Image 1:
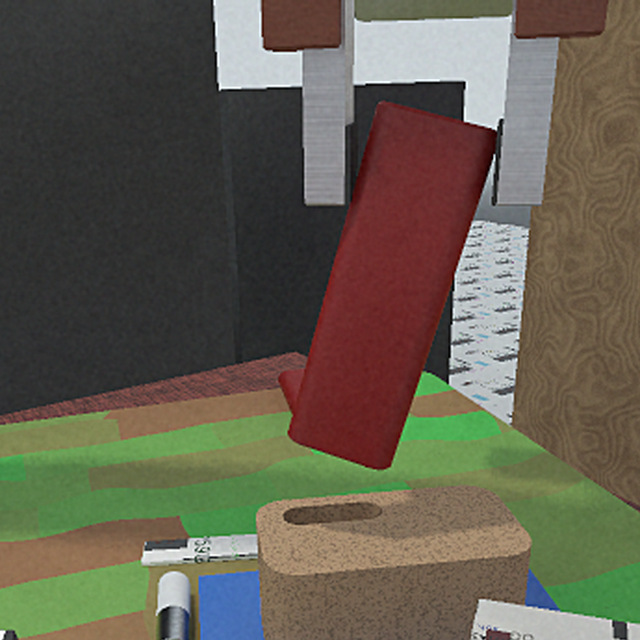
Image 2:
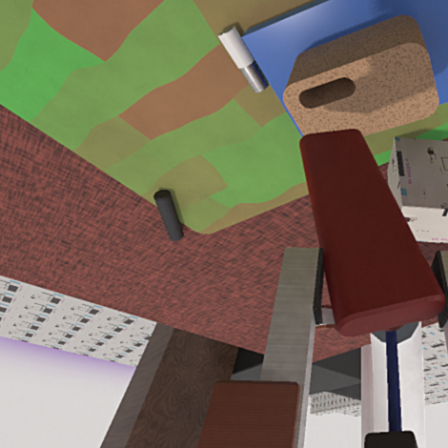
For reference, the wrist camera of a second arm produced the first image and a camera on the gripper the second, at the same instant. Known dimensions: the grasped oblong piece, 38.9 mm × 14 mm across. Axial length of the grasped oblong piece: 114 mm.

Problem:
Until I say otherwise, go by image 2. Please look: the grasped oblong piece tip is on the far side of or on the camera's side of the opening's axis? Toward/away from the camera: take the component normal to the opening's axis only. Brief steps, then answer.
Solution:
Image 2: tip at (331, 140), opening at (326, 93)
Image 1: tip at (338, 451), opening at (332, 513)
Let g be the gap along the axis, d the offset away from image 2's camera, and s the offset to the right in image 2
s ≈ 6.9 mm
In image 2 it looks 26.5 mm out along the axis: 0.51 g + 0.86 d - 0.03 s = 26.5
In image 1 it looks 22.0 mm out along the axis: 0.87 g - 0.45 d - 0.17 s = 22.0
Solving: g = 32.7 mm, d = 11.7 mm
=> far side
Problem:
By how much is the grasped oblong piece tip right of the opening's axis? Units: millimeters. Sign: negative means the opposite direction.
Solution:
6.9
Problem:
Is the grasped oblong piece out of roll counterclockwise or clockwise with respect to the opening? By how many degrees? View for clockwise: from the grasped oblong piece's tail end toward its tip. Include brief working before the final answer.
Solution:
Across its tip, its midline runs from (301, 143) to (359, 136)
Matched to the opening, that would run from (304, 152) to (358, 127)
So it's rolled about 22° clockwise
=> clockwise, 22°
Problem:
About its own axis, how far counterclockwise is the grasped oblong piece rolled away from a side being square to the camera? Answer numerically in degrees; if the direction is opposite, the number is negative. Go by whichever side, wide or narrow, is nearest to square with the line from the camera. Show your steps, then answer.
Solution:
Across its tip, its midline runs from (301, 143) to (359, 136)
Square to the camera, that would run from (302, 149) to (359, 130)
So it's rolled about 14° clockwise
=> -14
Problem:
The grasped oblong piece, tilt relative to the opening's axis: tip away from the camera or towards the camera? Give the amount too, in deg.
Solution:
away, 8°
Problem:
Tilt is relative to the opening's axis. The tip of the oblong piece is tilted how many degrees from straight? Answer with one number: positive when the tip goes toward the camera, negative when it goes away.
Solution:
-8°
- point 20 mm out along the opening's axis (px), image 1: (332, 466)
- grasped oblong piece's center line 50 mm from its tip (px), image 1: (378, 317)
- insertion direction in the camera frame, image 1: [0.04, 0.91, 0.41]
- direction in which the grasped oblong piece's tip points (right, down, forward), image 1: [-0.24, 0.90, 0.37]
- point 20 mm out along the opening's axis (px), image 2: (323, 110)
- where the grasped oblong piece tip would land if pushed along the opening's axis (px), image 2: (334, 110)
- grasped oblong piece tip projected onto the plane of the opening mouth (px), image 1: (338, 530)
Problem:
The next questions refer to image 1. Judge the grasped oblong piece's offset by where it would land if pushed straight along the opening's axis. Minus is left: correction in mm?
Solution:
-2.2 mm
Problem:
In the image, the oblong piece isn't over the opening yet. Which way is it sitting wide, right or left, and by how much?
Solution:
Right, 2.2 mm
